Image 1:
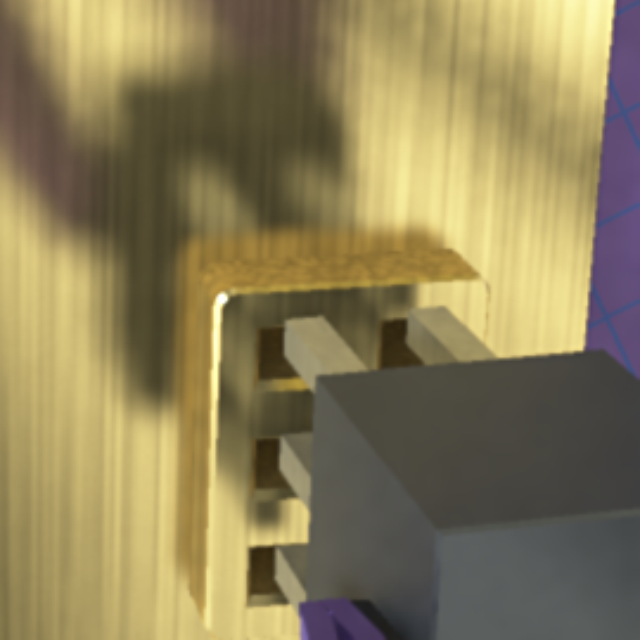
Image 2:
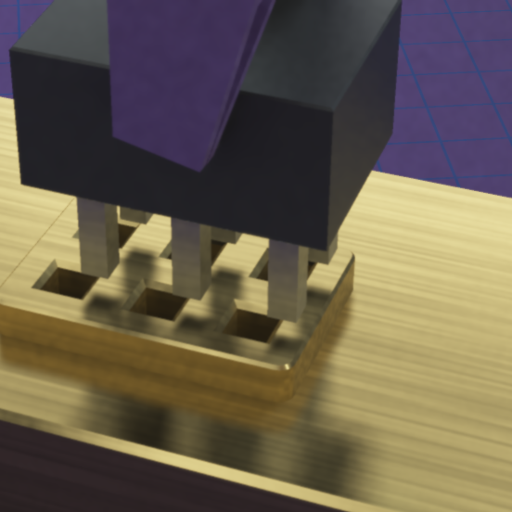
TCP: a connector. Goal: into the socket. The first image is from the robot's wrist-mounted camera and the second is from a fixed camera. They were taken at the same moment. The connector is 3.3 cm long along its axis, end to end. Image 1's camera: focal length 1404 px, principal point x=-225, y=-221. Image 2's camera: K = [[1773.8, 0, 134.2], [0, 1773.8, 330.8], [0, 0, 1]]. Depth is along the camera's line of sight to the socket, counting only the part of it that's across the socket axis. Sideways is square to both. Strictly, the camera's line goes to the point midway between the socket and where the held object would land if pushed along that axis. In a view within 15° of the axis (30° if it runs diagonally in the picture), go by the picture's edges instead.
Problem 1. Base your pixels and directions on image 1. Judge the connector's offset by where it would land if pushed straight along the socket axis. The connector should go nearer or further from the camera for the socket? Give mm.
Further, 3.7 mm.

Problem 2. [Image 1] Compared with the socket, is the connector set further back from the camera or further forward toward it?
Further forward

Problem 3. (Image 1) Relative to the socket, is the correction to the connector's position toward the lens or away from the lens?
Away from the lens

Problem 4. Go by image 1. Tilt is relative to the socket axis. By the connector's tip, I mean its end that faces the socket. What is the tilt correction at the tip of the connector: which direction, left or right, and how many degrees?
Right, 2.4°

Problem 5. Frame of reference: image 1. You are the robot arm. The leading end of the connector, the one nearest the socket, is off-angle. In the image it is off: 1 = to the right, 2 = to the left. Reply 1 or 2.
2

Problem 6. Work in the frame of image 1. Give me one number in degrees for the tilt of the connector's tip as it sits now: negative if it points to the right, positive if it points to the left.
+2.4°
